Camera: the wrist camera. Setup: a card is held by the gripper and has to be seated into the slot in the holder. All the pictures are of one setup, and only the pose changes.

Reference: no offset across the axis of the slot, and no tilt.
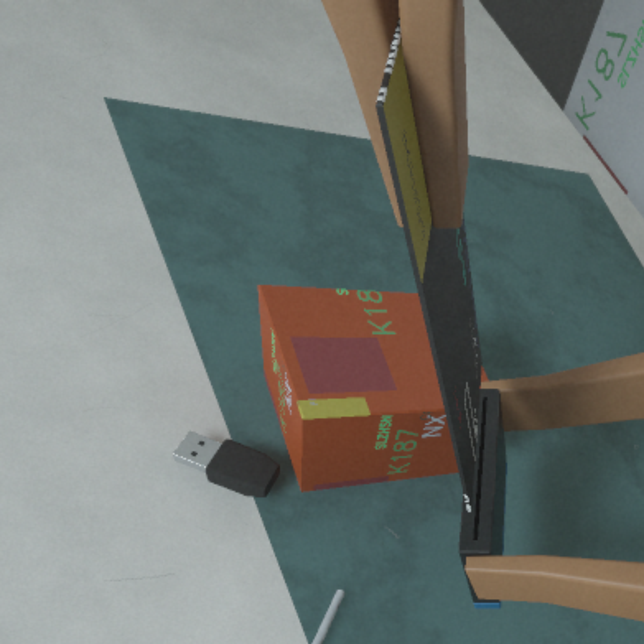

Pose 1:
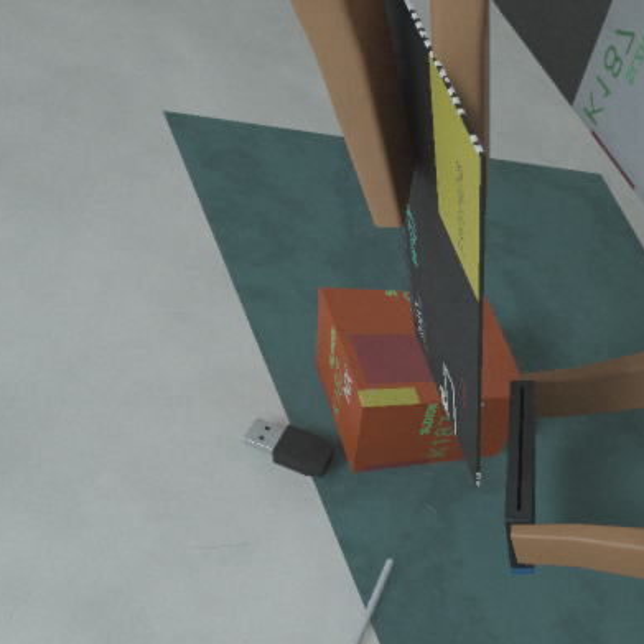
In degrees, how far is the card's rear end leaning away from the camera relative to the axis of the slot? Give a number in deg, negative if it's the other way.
-7.6

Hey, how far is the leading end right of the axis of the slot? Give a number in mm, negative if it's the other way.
-21.9

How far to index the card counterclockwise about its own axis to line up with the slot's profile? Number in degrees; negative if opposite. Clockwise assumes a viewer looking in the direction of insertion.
-22.6

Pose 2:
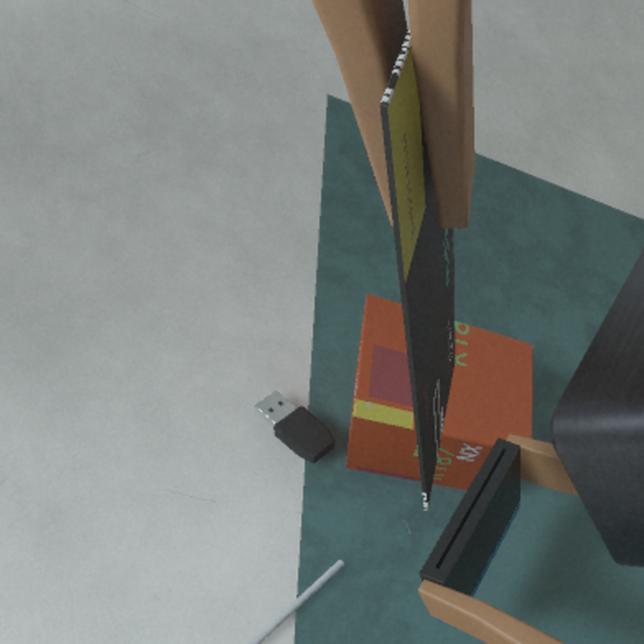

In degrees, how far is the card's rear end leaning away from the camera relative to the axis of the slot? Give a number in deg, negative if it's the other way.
-1.1

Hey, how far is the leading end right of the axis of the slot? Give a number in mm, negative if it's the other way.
-6.2

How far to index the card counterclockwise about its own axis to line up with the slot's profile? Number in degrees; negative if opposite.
-18.8
